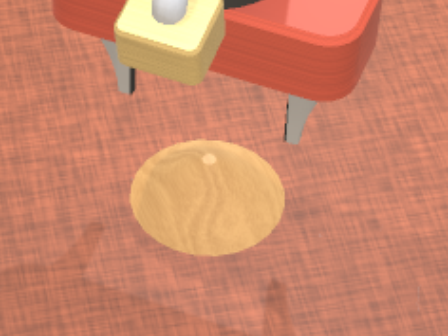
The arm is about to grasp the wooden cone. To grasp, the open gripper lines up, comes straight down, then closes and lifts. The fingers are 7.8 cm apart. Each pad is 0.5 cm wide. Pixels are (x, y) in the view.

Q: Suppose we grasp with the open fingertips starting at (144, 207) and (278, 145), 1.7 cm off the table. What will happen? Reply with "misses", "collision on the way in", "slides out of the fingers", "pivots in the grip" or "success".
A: slides out of the fingers
